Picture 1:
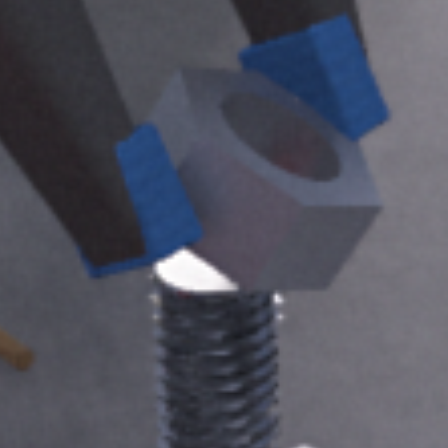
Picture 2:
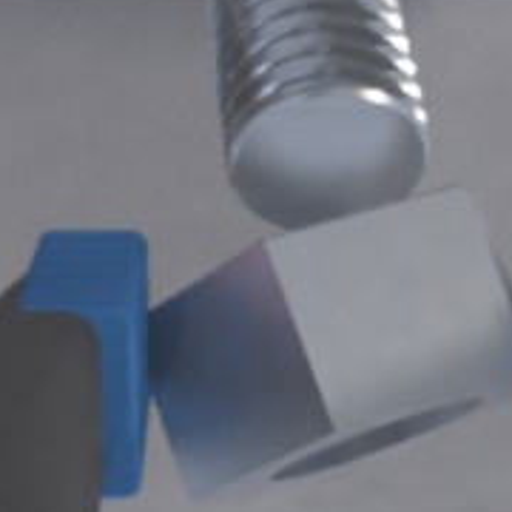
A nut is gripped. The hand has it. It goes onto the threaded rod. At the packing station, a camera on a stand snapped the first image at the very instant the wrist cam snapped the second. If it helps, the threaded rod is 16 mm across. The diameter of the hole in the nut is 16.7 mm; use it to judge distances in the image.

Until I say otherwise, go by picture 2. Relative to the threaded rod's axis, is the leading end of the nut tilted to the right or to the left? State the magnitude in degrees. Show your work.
Leading end at [313, 269]
10 mm back along its center line: [360, 394]
If it were straight, that would be at [328, 376]
The difference has a component of 28.5 px to the right
At about 13.96 px/mm, that's 28.5 / 13.96 = 2.0 mm
Its rear end leans asin(2.0 / 10) = 12° that way, so its leading end points to the left
Answer: left, 12°
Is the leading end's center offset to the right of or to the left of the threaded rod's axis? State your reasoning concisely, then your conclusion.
Leading end at [313, 269], threaded rod at [329, 167]
Gap along the axis ≈ 7.4 mm
Pushed straight on, it lands at [302, 198]
Its miss has a component of 31.3 px to the left
Scale that way ≈ 13.1 px/mm
Offset = 31.3 / 13.1 = 2.4 mm
Answer: left
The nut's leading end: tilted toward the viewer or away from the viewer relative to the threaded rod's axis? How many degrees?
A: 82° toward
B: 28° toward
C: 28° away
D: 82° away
B
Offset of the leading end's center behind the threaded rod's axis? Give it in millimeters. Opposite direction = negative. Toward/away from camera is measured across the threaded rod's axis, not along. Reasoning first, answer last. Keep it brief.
Picture 2: leading end at [313, 269], threaded rod at [329, 167]
Picture 1: leading end at [225, 222], threaded rod at [216, 265]
Let g be the gap along the axis, d the offset away from picture 2's camera, and s the offset to the right in picture 2
s ≈ -2.4 mm
In picture 2 it looks 7.2 mm out along the axis: 0.71 g + 0.7 d + 0.01 s = 7.2
In picture 1 it looks 5.1 mm out along the axis: 0.9 g - 0.23 d + 0.37 s = 5.1
Solving: g = 7.4 mm, d = 2.8 mm
Answer: 2.8
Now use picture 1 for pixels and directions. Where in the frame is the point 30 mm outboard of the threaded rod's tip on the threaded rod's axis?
[213, 38]
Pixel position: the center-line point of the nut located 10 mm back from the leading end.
[266, 159]
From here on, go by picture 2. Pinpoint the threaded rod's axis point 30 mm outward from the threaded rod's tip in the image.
[383, 501]
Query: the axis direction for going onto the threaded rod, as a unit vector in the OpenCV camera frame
[-0.08, -0.79, 0.61]
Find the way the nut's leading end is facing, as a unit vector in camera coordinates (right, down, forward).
[-0.34, -0.93, 0.17]
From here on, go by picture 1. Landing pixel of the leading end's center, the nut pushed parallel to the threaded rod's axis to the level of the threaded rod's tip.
[225, 277]
